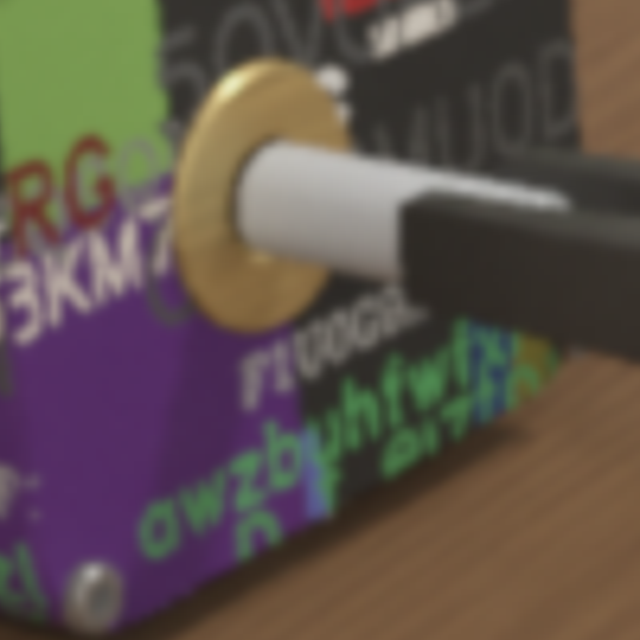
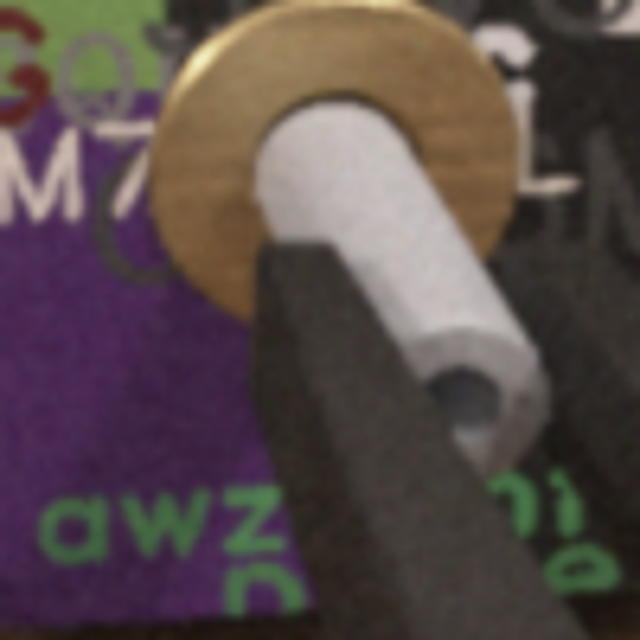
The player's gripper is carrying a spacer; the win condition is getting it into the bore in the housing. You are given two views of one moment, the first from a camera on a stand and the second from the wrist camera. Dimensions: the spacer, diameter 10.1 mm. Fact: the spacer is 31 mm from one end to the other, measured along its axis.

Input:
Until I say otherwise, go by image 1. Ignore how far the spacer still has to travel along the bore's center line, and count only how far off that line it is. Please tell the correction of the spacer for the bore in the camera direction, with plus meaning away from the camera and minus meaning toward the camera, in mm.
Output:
+0.8 mm
